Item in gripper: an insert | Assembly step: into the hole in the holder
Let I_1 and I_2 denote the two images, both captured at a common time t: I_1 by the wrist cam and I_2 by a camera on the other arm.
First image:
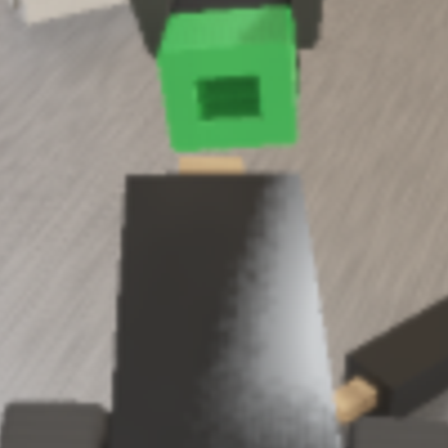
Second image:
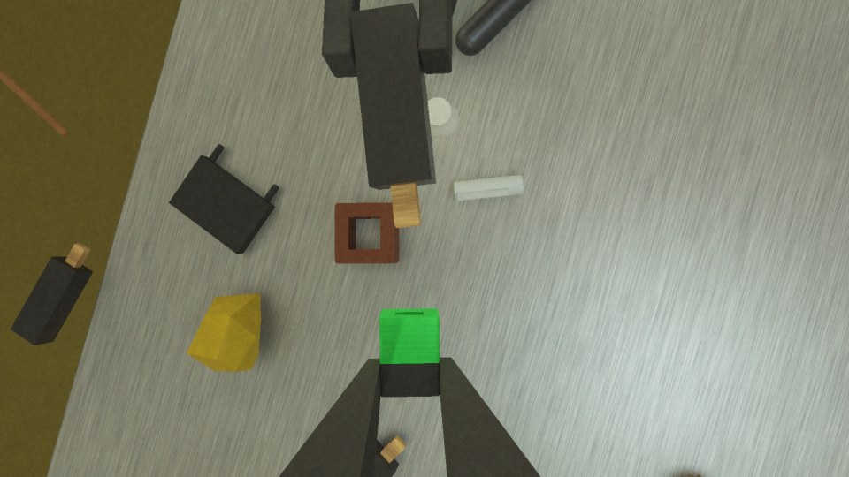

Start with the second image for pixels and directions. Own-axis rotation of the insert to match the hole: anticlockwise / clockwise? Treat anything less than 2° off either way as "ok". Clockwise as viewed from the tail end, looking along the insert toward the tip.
anticlockwise
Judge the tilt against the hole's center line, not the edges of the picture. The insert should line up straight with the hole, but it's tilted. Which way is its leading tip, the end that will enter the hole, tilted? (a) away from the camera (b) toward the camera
b
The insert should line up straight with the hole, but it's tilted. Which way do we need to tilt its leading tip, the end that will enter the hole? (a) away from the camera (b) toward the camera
a
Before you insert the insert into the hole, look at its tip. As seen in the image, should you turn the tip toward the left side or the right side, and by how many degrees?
The left side, 5 degrees
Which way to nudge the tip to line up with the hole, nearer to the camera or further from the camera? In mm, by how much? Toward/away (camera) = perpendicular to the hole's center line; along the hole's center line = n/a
further, 3.0 mm
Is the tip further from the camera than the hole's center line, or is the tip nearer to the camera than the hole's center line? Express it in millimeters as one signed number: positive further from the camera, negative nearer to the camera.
-3.0
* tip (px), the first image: (210,173)
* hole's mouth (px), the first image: (228,98)
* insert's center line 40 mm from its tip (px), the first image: (219,395)
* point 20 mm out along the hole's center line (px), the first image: (217,167)
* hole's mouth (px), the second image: (409,312)
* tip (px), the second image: (408,226)
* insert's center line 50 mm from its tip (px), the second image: (390,63)
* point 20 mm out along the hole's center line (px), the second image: (408,248)
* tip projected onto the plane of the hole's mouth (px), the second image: (409,314)
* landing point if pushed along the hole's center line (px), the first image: (225,79)
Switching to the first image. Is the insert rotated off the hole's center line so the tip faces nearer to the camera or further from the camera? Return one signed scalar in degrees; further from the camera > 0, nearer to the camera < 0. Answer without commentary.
-1
